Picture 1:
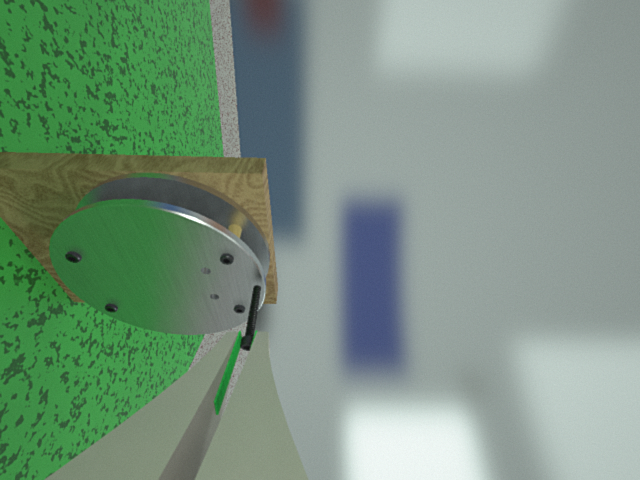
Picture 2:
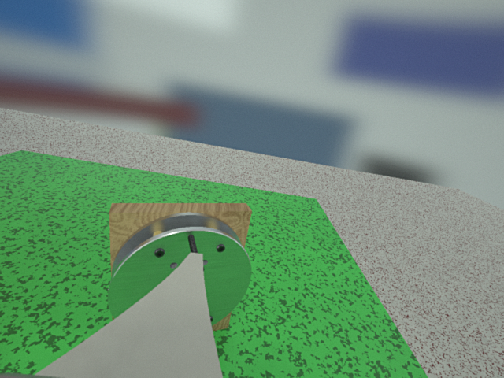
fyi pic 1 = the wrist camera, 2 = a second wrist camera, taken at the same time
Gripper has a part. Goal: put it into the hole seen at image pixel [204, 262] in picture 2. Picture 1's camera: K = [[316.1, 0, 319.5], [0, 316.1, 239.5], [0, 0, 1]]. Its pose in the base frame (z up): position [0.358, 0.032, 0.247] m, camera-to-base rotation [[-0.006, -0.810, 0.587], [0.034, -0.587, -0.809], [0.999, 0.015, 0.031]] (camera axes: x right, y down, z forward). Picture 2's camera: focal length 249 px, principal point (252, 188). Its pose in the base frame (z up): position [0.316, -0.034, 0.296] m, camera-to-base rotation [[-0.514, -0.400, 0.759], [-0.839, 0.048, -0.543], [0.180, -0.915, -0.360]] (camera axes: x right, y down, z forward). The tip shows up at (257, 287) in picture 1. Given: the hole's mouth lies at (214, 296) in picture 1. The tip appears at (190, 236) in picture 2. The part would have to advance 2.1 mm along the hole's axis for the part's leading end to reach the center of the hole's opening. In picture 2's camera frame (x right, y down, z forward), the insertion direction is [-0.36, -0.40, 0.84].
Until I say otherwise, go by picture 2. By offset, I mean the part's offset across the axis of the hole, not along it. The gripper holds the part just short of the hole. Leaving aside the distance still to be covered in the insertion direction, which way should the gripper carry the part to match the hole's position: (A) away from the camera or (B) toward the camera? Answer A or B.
A

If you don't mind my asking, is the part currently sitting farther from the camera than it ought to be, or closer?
closer

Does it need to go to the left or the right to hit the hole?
right
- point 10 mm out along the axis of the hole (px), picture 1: (208, 319)
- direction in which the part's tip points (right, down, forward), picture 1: [-0.01, -0.68, 0.74]
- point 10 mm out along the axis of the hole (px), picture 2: (208, 275)
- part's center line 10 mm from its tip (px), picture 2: (193, 249)
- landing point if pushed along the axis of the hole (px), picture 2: (190, 234)
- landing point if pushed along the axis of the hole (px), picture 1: (258, 282)

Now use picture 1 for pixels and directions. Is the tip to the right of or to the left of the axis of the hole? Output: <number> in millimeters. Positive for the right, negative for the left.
14.8
